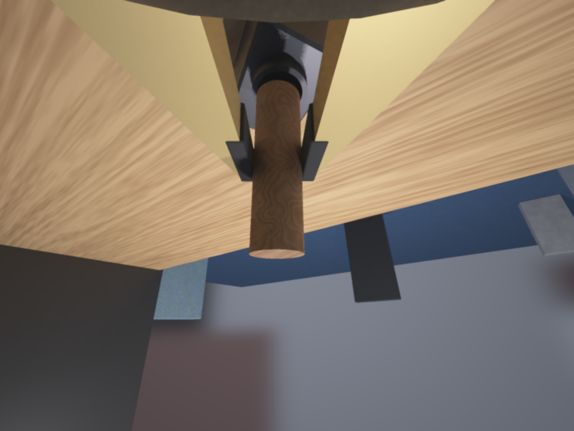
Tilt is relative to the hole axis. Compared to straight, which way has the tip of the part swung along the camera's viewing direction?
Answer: Toward the camera
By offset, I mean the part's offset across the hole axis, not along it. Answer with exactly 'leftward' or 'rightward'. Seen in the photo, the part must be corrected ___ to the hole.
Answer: rightward
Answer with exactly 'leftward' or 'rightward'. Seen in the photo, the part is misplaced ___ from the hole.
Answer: leftward
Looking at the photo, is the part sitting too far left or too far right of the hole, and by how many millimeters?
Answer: Too far left, 1.1 mm
